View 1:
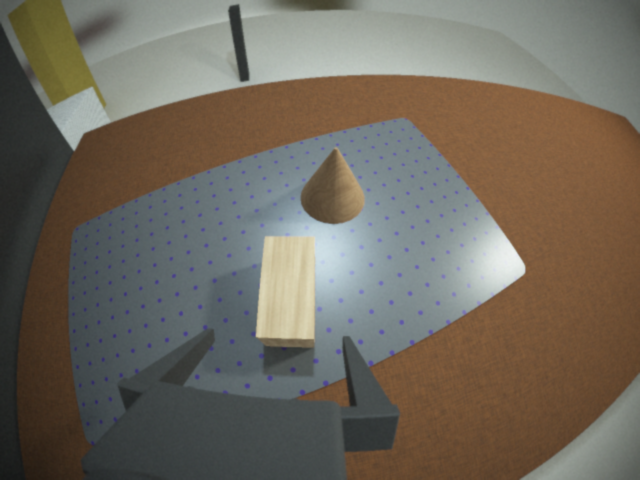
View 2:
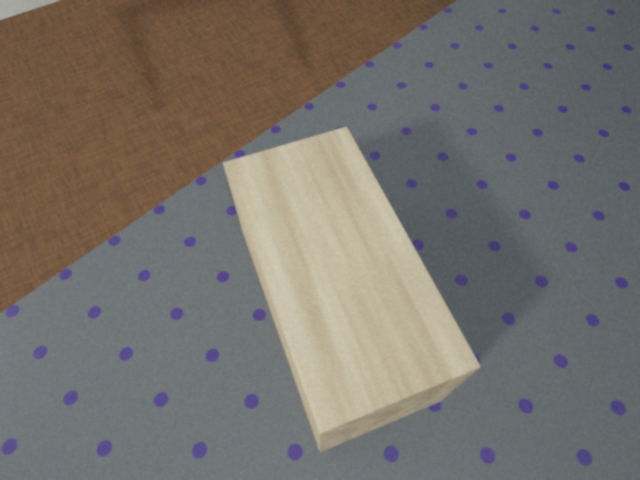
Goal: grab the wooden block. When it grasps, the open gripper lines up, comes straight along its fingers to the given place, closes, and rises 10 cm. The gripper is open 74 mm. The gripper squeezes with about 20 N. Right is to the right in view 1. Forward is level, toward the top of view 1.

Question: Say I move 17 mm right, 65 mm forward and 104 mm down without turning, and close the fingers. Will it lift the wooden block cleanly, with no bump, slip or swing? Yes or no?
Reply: No

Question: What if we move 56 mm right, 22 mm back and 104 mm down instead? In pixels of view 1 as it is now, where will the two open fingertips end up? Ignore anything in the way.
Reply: (313, 381) and (394, 380)

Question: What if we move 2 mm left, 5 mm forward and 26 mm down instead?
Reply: (225, 334) and (336, 340)
